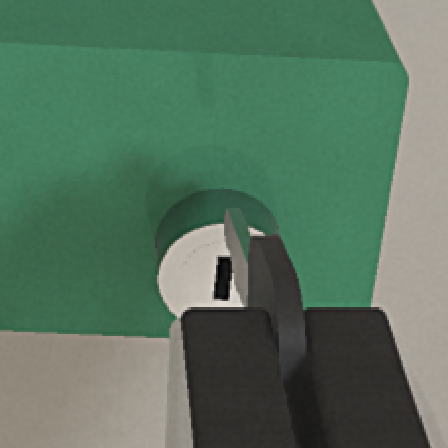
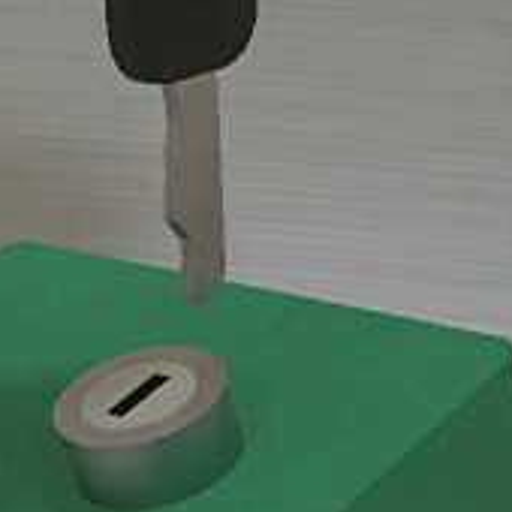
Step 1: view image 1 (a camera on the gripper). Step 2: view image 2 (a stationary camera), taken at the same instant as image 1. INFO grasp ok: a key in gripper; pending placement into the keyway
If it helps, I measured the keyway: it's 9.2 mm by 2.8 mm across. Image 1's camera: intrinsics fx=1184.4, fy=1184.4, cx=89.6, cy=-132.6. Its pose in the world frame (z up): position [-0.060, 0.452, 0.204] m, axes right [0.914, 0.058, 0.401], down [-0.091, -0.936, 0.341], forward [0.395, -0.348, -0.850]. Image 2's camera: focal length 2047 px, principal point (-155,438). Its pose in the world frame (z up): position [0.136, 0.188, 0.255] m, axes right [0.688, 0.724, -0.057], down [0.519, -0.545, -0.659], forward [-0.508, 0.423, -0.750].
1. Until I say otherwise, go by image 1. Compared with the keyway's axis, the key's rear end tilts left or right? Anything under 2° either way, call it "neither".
Right
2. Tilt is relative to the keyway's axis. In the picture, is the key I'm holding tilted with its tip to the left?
Yes
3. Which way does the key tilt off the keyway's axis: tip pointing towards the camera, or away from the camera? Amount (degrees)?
Away, 16°
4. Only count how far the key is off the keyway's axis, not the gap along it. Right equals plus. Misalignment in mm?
2.6 mm
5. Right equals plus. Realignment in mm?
-2.6 mm
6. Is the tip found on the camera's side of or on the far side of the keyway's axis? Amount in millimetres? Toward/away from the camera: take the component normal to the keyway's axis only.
Camera's side, 13.5 mm
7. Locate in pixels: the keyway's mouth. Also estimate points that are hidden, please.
(223,278)
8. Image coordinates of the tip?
(231,227)
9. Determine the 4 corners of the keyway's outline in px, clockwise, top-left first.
(217,255), (234,255), (229,301), (212,300)
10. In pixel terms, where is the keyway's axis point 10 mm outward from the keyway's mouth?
(230,321)
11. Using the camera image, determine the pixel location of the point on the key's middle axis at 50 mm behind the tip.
(289,386)
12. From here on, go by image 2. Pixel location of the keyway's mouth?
(138,395)
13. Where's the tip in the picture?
(198,302)
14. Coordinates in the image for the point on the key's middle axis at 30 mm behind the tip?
(186,60)
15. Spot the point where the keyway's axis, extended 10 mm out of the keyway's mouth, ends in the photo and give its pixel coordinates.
(116,326)
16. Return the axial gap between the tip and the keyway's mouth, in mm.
4.9 mm
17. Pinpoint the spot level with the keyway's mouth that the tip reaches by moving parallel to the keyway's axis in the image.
(207,335)
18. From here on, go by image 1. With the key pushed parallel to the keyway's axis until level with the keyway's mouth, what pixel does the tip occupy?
(227,208)
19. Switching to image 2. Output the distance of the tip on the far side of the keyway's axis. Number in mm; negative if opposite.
+9.2
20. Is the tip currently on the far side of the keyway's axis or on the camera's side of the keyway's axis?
Far side
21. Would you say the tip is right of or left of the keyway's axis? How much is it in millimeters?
Right, 10.2 mm
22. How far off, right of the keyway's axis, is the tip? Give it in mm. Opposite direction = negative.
+10.2
